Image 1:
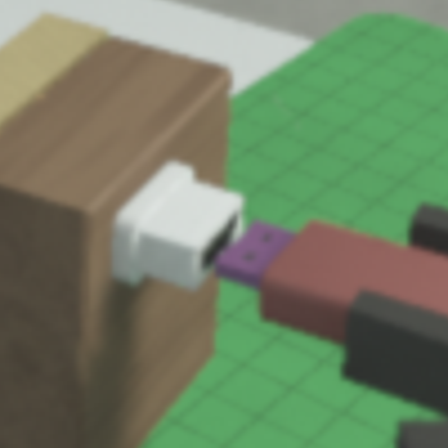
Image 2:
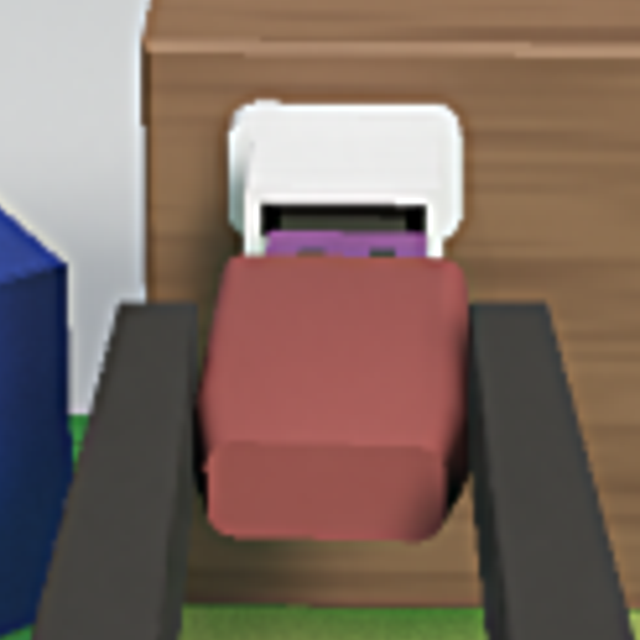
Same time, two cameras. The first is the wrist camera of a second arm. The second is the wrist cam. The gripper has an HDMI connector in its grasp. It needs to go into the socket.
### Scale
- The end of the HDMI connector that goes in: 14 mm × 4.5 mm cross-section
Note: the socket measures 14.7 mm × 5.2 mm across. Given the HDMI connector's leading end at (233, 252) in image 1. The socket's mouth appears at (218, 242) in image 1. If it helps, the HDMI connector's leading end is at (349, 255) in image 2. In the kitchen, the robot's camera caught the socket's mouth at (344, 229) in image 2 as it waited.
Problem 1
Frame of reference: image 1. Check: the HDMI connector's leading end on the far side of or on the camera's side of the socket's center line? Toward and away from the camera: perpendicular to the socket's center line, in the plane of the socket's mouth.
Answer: Far side

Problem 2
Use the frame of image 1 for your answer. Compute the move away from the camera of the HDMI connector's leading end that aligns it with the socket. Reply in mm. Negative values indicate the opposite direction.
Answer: -1.1

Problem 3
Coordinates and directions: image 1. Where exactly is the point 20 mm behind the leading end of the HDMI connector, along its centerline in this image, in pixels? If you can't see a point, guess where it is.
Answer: (350, 288)

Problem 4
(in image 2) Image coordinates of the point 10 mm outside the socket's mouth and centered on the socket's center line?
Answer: (343, 285)

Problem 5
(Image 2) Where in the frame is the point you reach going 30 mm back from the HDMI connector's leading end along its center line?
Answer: (331, 432)

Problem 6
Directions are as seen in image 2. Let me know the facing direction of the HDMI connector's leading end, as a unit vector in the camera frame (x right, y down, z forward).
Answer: [0.05, -0.22, 0.97]

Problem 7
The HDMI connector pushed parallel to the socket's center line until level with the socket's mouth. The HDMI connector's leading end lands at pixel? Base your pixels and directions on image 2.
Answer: (349, 241)

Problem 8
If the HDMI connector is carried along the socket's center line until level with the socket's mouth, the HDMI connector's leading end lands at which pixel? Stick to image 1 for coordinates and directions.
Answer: (219, 247)
